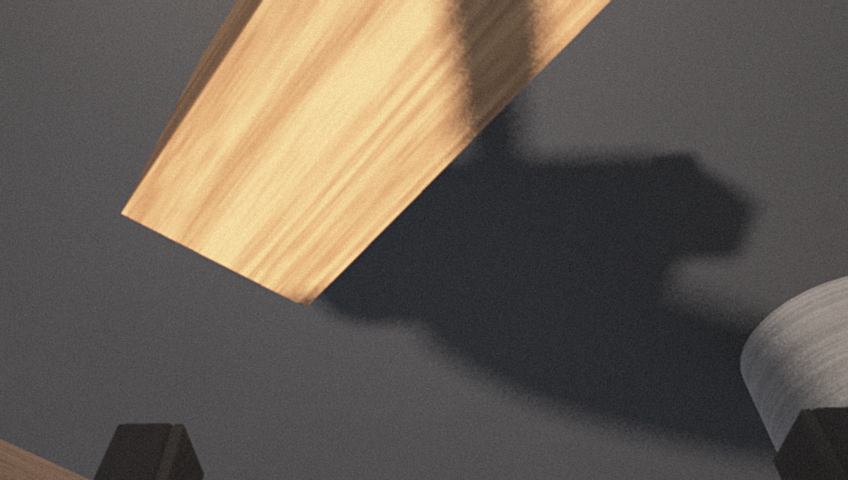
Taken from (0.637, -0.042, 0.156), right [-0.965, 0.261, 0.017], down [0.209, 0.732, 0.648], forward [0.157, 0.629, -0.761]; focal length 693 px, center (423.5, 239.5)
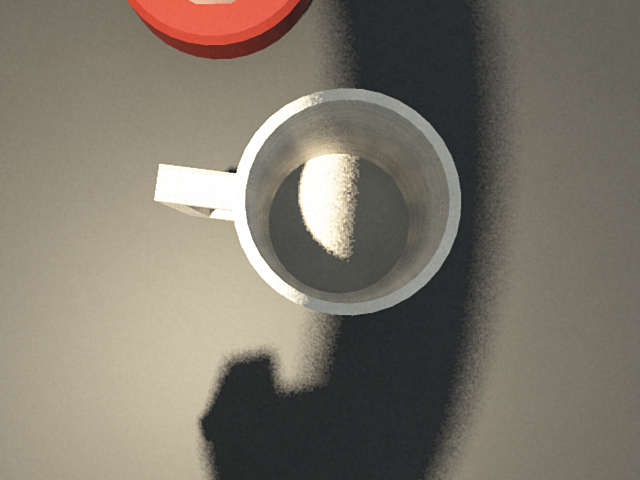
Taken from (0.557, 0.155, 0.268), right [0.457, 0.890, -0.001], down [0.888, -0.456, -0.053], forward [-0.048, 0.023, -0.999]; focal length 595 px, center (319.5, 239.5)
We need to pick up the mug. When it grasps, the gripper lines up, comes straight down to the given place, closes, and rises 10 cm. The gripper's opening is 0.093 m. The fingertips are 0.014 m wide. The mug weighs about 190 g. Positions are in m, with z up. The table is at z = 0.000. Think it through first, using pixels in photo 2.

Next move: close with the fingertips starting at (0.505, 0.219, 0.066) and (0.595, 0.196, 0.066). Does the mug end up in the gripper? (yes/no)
Open fingertips: (416, 52) and (478, 316)
Their height above the table: 0.066 m
Way in: clear.
The fingers overlap it by 0.022 m from their tips.
They meet a corner or a slope.
That's too steep for friction to hold.
Answer: no
